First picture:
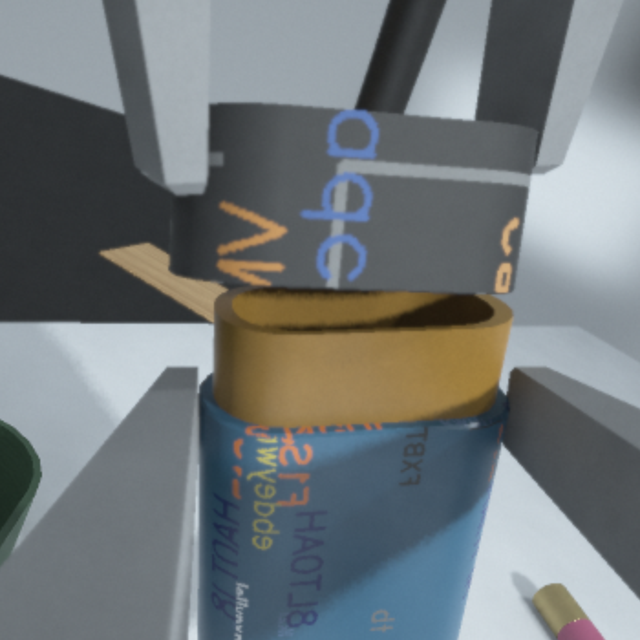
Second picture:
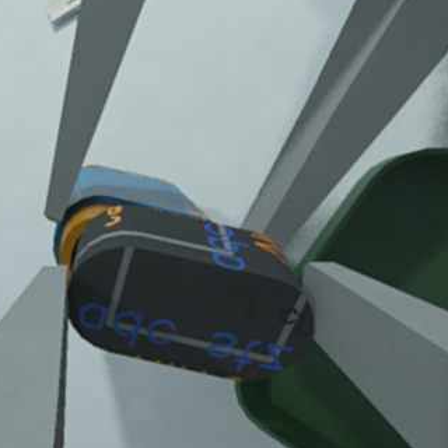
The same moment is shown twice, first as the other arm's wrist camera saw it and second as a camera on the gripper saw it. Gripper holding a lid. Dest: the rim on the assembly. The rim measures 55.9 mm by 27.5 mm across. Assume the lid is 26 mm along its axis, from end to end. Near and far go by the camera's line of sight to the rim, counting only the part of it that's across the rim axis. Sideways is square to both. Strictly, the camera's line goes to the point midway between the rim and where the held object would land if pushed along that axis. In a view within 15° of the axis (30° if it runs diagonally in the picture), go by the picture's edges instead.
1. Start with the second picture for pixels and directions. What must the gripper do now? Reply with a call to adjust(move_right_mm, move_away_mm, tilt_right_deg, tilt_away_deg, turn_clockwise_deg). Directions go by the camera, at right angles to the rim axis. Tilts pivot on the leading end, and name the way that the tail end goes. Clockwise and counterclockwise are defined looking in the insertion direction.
adjust(-8.3, -0.4, 10, -6, 1)
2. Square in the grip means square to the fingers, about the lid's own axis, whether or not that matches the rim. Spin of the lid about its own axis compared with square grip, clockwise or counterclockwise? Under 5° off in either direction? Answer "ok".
Clockwise
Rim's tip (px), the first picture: [361, 304]
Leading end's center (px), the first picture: [339, 279]
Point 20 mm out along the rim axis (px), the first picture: [373, 197]
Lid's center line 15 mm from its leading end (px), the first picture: [347, 192]
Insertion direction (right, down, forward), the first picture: [-0.01, 0.91, 0.41]
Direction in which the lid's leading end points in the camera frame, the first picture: [-0.05, 0.97, 0.22]
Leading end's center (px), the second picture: [179, 267]
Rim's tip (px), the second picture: [150, 270]
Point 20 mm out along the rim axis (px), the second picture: [160, 295]
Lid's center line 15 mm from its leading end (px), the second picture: [183, 294]
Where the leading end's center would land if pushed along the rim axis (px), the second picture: [175, 260]
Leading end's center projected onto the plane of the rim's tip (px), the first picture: [336, 315]
